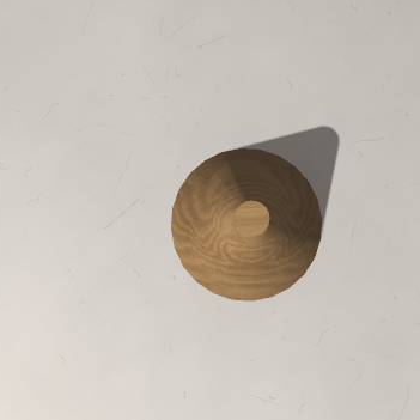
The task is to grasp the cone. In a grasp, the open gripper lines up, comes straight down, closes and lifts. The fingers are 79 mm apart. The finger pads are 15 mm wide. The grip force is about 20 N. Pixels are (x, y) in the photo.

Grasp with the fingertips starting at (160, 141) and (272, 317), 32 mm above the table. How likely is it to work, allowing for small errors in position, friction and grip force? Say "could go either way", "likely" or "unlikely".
could go either way
